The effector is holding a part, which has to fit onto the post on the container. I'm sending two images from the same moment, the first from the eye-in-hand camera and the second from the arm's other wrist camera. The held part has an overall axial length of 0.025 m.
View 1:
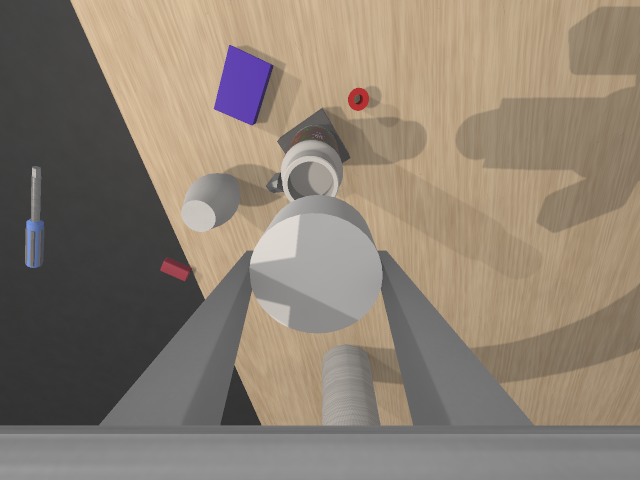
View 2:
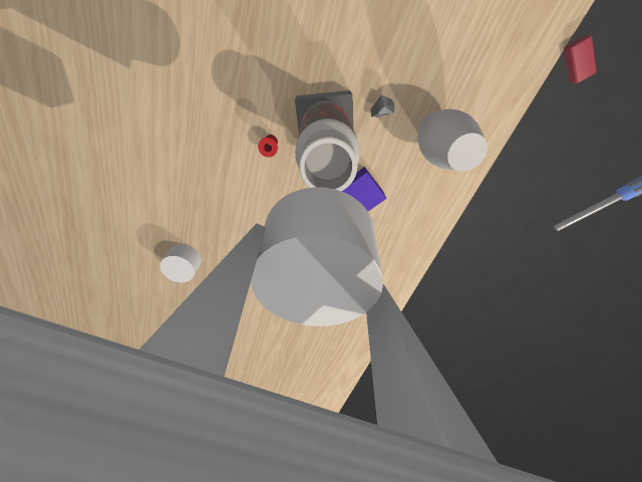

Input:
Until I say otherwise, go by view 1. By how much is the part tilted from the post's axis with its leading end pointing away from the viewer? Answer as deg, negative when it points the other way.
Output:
+7
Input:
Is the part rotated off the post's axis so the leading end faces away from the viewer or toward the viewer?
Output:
Away
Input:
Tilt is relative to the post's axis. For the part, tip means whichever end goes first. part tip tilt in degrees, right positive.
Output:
3
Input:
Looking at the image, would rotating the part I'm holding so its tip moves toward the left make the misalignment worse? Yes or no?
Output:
No
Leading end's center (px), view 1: (318, 247)
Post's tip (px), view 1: (310, 184)
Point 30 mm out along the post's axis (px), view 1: (309, 202)
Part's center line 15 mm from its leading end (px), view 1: (316, 263)
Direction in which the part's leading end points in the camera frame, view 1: [0.05, -0.35, 0.94]
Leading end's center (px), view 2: (319, 234)
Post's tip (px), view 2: (328, 167)
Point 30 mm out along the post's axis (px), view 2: (329, 187)
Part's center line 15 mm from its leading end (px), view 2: (317, 263)
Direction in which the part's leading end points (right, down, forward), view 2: [0.04, -0.64, 0.77]
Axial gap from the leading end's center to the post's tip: 79.7 mm
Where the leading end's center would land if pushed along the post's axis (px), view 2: (319, 164)
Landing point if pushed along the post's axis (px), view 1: (319, 183)
